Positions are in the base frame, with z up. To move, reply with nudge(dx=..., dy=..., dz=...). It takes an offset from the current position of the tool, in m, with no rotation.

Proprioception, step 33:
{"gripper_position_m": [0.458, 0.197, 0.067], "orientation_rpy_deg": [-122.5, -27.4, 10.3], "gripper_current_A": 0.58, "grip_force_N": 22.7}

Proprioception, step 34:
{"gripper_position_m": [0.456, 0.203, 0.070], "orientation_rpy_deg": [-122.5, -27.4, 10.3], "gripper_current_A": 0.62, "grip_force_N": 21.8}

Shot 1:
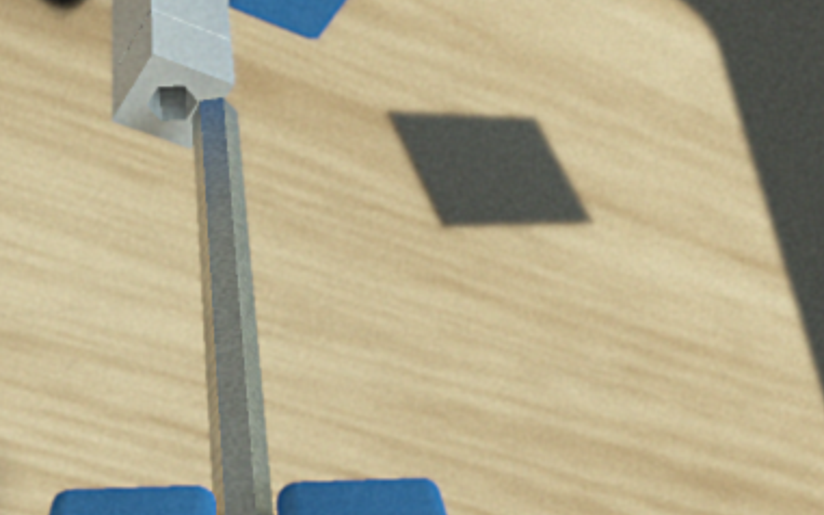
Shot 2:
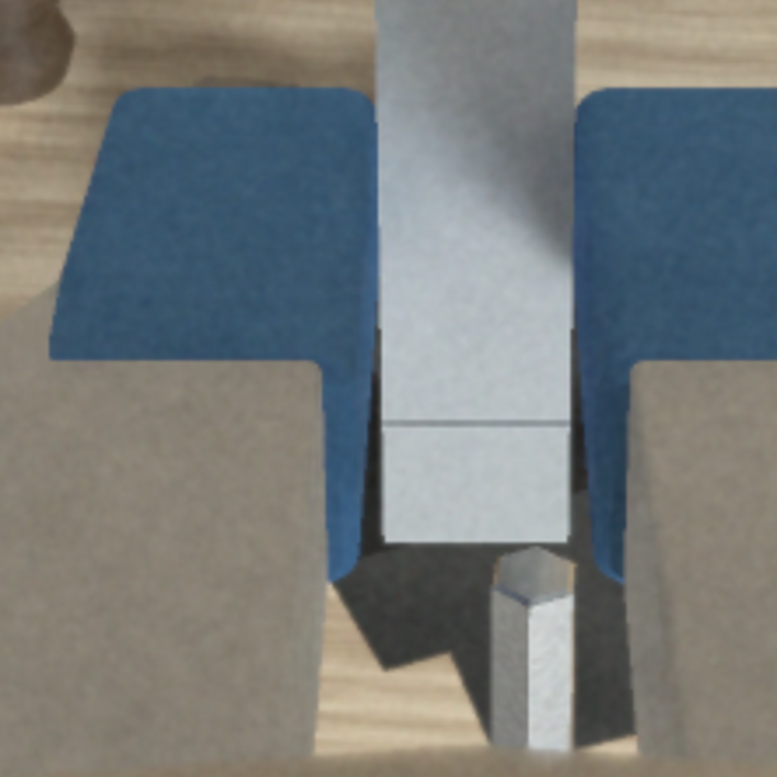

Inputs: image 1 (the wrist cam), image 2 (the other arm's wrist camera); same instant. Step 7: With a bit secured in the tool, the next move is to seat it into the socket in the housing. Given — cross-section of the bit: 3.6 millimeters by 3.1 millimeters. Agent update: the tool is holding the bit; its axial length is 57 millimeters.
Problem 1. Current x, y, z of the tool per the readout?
[0.456, 0.203, 0.070]
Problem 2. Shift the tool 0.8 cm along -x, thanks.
nudge(dx=-0.008, dy=0.000, dz=0.000)
